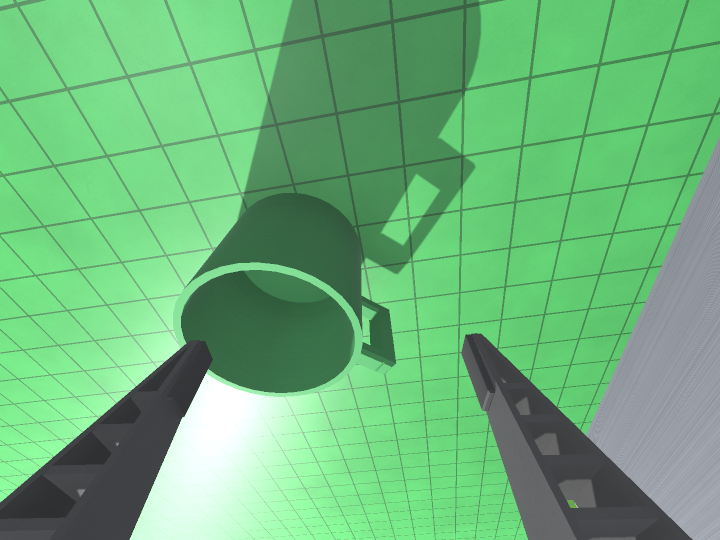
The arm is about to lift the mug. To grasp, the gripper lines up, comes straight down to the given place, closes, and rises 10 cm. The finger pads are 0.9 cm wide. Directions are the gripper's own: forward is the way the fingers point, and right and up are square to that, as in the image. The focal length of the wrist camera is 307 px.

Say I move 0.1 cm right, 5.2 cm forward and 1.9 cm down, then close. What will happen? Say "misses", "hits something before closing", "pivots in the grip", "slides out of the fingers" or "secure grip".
secure grip

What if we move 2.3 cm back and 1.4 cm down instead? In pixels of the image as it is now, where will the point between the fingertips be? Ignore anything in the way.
(334, 436)

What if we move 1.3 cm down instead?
(338, 370)
